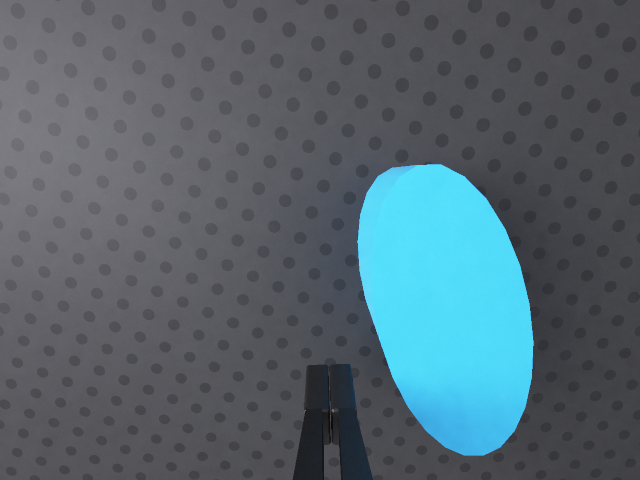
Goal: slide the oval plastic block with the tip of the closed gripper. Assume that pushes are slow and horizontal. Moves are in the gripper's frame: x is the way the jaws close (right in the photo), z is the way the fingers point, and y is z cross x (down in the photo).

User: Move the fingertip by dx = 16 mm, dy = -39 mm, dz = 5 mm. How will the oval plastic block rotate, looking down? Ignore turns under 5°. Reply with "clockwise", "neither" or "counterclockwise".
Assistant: clockwise
